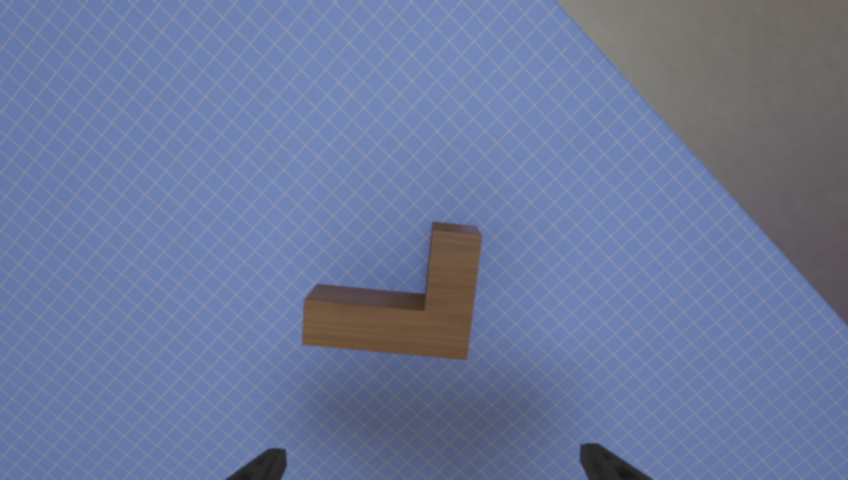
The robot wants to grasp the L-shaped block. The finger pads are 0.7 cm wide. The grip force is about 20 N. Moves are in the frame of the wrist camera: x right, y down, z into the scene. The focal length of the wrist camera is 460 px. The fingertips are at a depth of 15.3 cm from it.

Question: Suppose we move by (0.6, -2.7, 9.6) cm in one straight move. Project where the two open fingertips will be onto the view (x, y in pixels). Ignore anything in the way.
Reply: (350, 322) and (529, 319)

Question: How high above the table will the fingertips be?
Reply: 1.2 cm

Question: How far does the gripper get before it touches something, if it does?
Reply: About 8.5 cm

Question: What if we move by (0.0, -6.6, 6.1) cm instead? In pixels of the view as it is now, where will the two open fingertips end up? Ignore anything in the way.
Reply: (325, 253) and (535, 249)

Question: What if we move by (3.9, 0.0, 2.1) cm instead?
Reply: (405, 430) and (663, 426)
